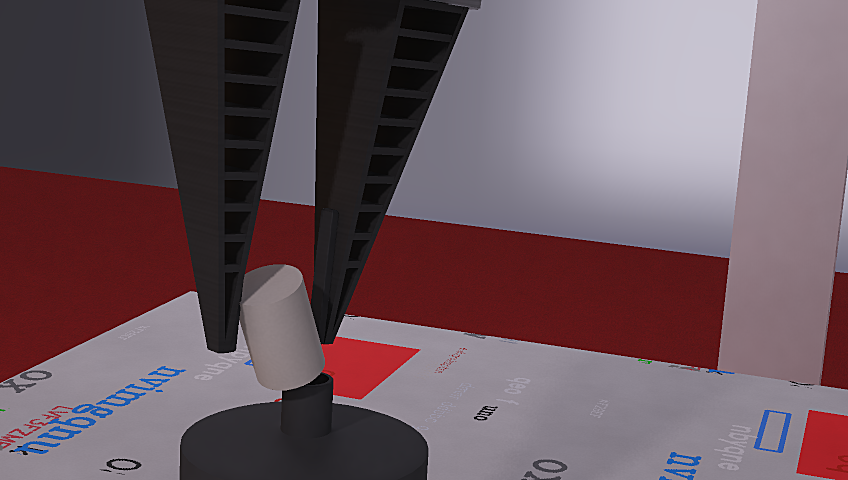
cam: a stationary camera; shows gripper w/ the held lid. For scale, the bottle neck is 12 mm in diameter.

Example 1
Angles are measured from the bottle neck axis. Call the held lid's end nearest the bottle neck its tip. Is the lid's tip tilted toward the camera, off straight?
No.
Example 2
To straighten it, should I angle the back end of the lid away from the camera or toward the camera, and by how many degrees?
Away from the camera, 18 degrees
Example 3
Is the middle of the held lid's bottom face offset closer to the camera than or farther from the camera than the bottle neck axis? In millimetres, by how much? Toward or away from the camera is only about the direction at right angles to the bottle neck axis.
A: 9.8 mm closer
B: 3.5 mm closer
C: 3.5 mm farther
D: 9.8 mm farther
B
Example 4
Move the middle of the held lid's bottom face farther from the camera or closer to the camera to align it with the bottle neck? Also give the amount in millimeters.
farther, 3.5 mm
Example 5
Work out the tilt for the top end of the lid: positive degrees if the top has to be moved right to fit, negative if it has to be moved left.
+15°
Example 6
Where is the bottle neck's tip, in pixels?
x=308, y=378
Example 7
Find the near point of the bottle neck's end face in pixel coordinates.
x=307, y=386
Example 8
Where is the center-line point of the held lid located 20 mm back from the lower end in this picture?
x=270, y=298
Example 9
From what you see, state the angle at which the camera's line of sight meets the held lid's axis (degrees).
55°
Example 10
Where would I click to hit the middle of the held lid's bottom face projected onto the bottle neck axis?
x=308, y=365
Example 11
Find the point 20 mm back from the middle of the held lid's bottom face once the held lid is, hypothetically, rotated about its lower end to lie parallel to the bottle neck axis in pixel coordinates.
x=294, y=286
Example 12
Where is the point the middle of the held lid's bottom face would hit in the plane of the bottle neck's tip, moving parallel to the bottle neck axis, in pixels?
x=290, y=382
